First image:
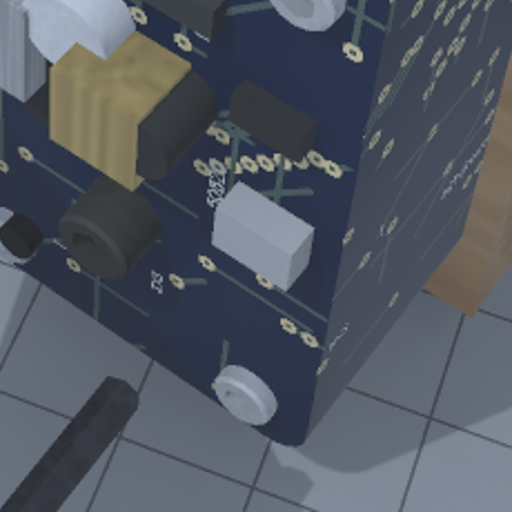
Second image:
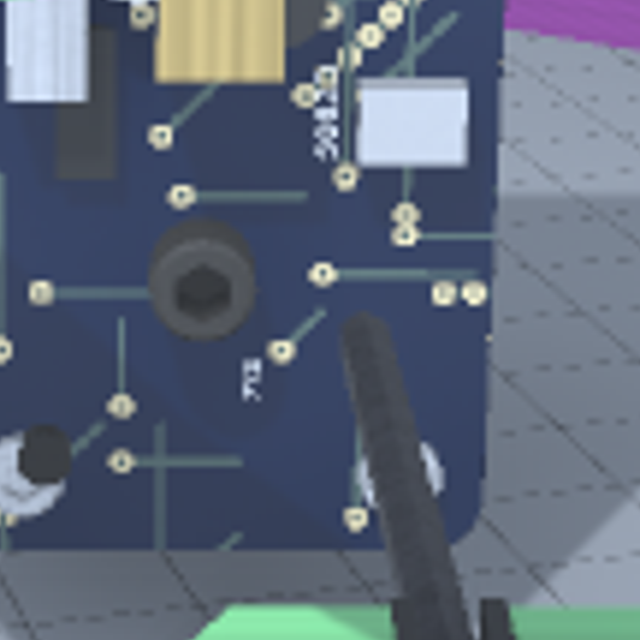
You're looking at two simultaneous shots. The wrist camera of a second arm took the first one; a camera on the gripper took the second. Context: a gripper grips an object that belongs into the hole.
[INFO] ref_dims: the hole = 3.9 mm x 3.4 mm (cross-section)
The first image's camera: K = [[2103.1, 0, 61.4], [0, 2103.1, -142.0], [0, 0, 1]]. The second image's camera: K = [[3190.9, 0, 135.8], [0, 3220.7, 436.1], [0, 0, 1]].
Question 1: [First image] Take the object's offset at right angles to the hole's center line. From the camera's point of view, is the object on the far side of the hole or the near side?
The near side

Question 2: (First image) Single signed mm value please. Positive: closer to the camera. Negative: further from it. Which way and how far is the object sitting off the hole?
3.3

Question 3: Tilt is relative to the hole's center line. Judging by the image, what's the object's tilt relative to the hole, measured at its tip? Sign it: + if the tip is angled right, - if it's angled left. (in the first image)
-2°

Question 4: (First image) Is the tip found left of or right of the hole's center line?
right

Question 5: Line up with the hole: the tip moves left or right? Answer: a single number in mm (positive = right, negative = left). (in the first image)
-8.7
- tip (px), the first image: x=124, y=390
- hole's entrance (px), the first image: x=89, y=250
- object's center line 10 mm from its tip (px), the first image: x=42, y=493
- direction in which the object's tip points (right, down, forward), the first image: [0.59, -0.58, 0.56]
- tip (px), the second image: x=362, y=335
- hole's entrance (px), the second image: x=203, y=293
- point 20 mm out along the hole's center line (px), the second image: x=208, y=414
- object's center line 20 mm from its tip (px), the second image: x=396, y=465
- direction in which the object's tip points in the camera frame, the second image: [-0.02, -0.37, 0.93]
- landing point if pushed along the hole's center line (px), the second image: x=355, y=290
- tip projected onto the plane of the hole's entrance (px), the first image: x=188, y=314
